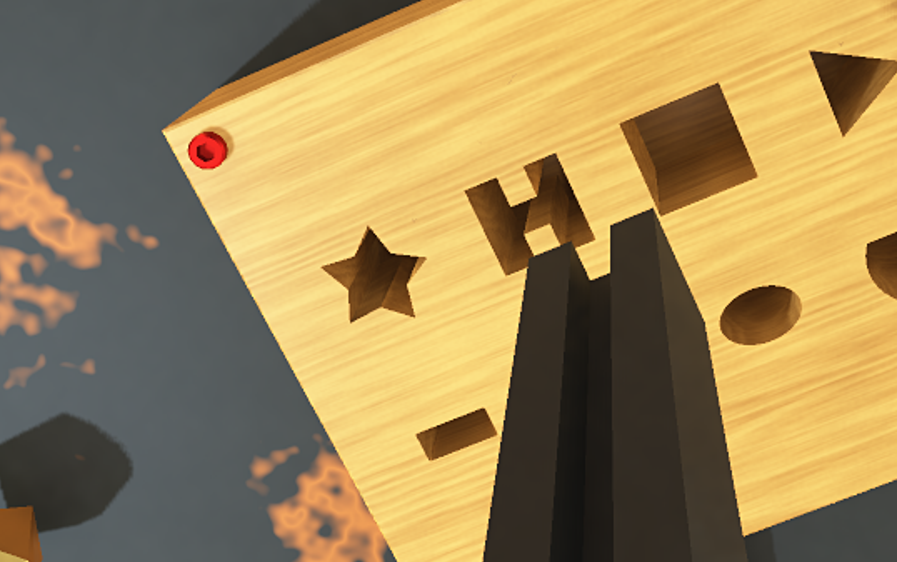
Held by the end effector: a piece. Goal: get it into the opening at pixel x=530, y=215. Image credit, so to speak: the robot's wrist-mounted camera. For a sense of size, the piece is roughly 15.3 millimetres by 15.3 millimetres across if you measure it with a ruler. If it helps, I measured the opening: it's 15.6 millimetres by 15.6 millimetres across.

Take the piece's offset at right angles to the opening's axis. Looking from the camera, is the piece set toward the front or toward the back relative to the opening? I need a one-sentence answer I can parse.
It is set toward the front.
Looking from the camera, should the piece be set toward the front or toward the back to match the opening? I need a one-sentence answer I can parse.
It should be set toward the back.
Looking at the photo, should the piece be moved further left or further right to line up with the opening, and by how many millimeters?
Further left, 12 mm
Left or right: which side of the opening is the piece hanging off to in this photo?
right
